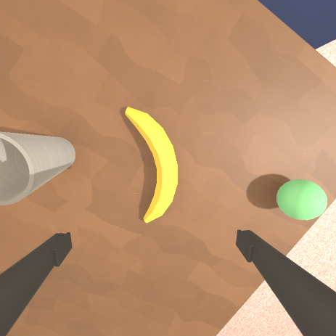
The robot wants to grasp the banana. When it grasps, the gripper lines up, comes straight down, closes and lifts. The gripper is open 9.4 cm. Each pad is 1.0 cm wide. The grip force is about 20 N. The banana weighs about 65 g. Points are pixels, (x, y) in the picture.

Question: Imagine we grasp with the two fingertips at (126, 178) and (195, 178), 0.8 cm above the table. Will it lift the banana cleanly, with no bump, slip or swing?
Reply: Yes.
